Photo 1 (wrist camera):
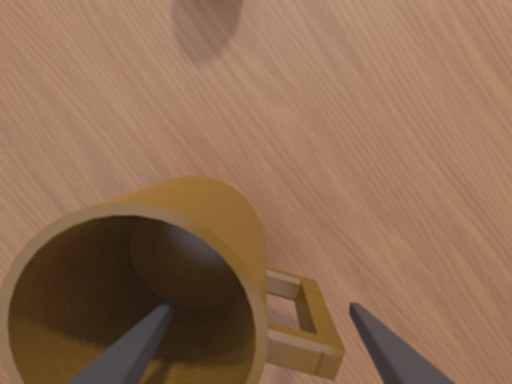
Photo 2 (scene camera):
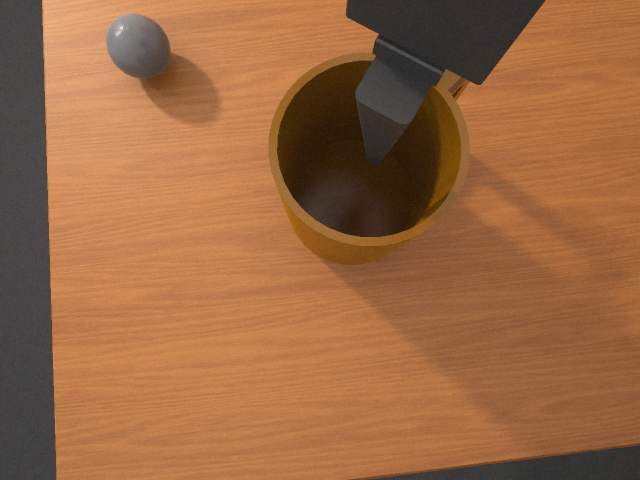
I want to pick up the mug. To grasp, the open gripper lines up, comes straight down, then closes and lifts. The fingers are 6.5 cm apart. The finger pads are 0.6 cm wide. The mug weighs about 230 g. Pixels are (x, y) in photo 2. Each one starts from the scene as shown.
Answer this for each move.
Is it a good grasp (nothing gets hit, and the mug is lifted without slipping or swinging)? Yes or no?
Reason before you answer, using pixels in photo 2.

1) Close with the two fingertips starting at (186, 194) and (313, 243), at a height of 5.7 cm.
Way in: a finger hits the mug at (318, 231).
Answer: No

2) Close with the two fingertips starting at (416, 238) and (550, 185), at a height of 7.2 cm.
Way in: a finger hits the mug at (422, 231).
Answer: No
